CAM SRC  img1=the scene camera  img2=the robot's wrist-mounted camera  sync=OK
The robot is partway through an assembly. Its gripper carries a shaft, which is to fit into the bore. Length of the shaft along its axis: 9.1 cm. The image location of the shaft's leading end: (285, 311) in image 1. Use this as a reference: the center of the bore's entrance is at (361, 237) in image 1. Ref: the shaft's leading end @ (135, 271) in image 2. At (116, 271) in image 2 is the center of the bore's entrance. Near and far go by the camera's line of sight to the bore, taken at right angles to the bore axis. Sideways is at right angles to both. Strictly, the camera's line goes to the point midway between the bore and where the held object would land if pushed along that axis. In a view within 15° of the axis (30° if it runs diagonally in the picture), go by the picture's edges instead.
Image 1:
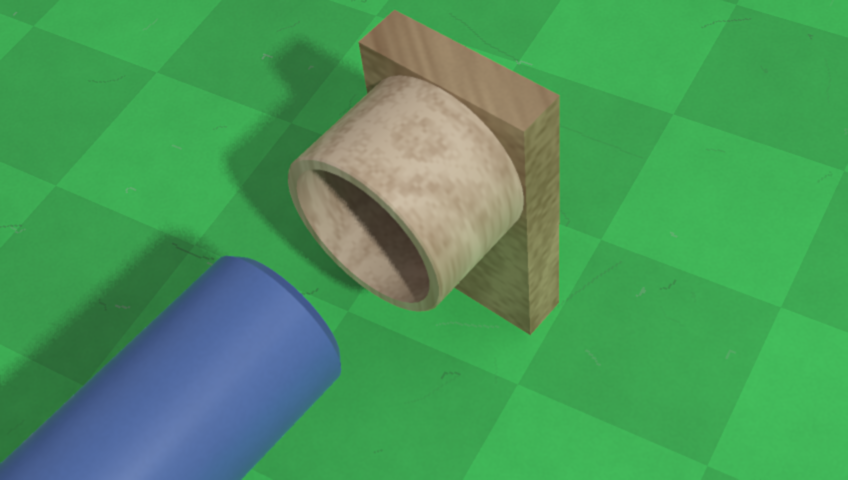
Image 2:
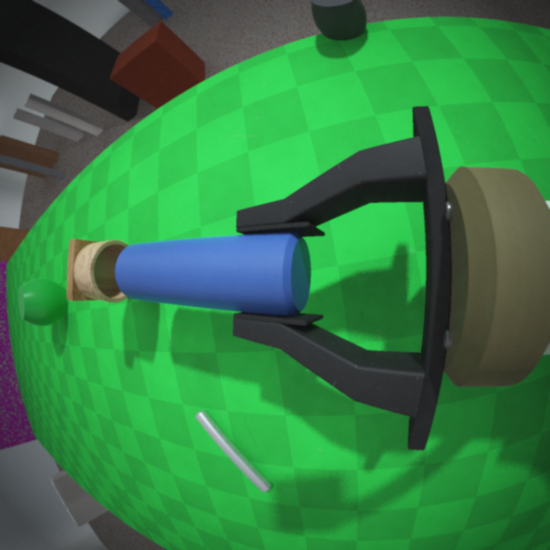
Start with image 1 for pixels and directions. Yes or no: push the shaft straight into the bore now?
Yes. It's lined up and straight, so push it straight in.
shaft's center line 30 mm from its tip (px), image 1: (163, 433)
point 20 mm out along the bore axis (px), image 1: (287, 311)
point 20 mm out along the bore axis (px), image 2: (135, 271)
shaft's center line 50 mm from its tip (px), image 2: (207, 272)
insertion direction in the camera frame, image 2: [-0.93, -0.02, 0.38]
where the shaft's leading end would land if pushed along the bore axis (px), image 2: (115, 271)
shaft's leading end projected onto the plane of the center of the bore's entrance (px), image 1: (361, 236)
